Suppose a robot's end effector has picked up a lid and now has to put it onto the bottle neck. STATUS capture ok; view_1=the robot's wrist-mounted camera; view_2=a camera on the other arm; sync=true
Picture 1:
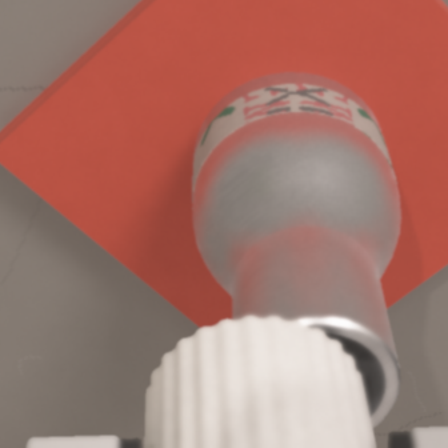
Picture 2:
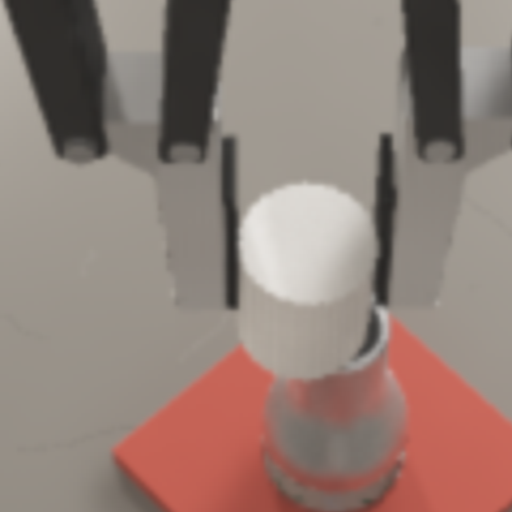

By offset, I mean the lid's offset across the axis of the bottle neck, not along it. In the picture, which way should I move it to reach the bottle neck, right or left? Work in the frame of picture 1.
right
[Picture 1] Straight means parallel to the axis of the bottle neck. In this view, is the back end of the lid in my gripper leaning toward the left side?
No
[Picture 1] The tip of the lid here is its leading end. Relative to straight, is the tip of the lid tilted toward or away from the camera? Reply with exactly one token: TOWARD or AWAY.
TOWARD
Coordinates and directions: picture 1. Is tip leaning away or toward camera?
toward
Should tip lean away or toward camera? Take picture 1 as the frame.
away
